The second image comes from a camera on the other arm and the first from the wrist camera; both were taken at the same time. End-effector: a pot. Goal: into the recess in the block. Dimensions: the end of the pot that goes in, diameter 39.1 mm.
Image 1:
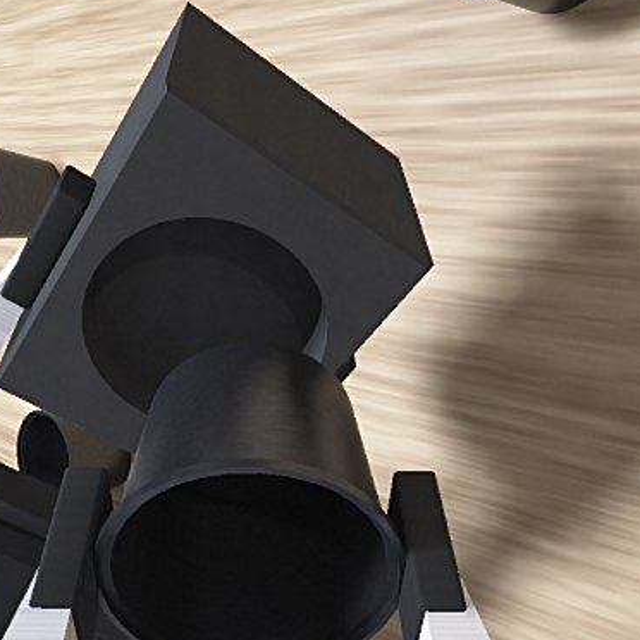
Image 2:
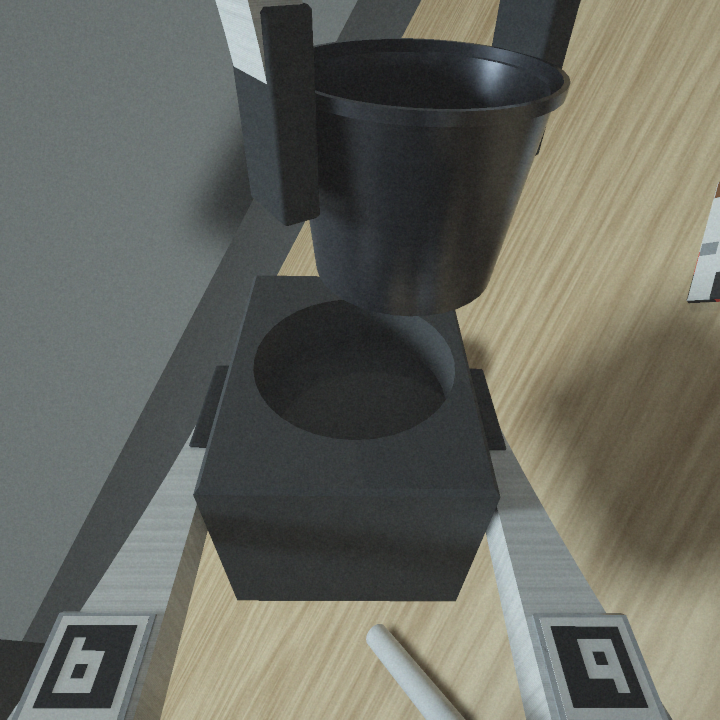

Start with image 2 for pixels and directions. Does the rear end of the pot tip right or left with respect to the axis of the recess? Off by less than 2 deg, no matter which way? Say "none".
none
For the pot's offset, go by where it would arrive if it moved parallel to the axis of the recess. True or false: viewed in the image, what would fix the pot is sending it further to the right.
False
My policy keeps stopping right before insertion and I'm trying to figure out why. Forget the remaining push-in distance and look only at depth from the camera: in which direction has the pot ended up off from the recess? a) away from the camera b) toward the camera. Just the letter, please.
a
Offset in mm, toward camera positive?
-3 mm
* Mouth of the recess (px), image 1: (205, 333)
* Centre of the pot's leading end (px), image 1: (251, 428)
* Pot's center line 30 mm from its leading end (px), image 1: (250, 544)
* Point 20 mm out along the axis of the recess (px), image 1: (199, 389)
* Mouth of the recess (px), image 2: (354, 359)
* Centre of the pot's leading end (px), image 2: (403, 262)
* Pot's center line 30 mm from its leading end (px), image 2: (416, 120)
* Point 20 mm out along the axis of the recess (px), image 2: (355, 296)
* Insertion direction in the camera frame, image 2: [-0.02, 0.72, 0.69]
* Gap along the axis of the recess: 28 mm
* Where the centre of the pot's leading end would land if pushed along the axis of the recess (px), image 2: (394, 352)
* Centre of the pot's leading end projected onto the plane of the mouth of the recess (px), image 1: (253, 348)
